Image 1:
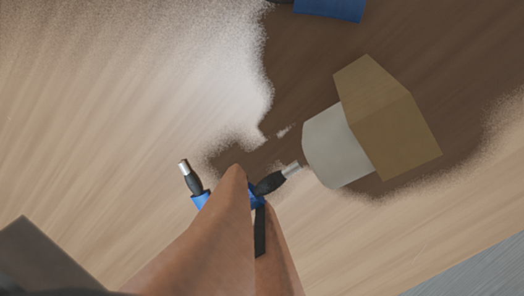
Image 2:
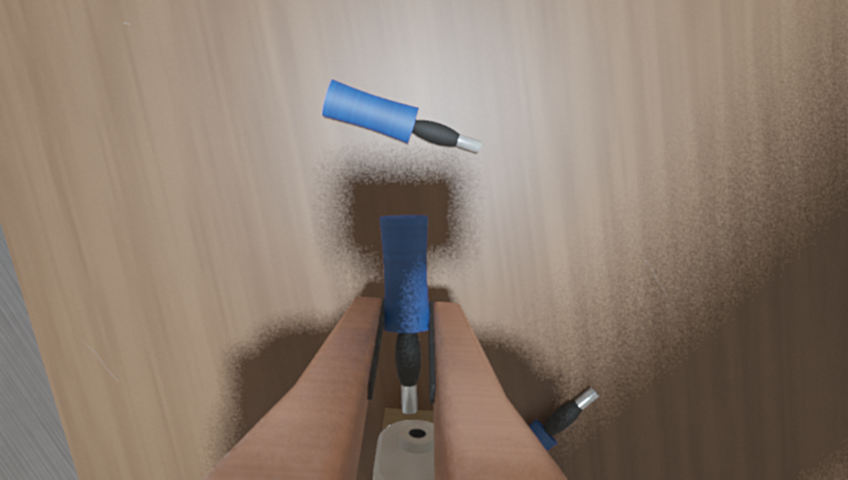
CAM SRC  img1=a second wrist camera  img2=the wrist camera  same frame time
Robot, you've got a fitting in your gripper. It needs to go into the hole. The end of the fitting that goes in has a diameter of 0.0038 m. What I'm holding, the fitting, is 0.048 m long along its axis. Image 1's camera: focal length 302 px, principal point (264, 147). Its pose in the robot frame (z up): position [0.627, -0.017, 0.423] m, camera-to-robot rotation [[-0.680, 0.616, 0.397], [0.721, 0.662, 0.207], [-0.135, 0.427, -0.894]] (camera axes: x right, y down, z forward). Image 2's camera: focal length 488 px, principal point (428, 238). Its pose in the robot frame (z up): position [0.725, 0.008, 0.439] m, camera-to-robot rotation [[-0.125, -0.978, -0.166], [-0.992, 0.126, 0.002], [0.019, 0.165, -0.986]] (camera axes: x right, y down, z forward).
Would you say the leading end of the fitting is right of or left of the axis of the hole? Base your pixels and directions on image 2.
left
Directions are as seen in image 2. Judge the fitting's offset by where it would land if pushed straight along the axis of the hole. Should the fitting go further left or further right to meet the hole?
right
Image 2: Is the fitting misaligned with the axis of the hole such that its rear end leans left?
yes
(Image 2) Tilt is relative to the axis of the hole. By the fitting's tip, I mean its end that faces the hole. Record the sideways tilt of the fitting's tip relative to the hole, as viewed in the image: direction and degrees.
Right, 6°
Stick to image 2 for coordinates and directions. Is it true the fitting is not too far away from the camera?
No
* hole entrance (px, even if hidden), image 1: (309, 154)
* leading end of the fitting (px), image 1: (300, 163)
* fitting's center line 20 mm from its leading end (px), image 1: (258, 191)
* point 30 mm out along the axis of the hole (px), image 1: (240, 190)
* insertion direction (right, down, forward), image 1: [0.81, -0.47, -0.35]
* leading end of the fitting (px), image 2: (409, 410)
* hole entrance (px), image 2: (417, 433)
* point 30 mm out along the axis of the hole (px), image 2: (426, 315)
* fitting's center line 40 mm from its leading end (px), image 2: (404, 249)
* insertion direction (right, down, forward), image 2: [-0.07, 0.98, 0.16]
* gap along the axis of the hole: 5.1 mm
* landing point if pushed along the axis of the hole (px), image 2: (408, 429)
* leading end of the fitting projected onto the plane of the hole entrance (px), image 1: (312, 157)
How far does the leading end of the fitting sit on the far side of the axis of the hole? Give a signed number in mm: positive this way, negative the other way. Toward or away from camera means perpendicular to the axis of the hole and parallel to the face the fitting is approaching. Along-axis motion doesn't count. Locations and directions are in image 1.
2.2
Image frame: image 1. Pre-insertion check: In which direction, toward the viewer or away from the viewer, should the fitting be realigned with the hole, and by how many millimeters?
Toward the viewer, 2.2 mm
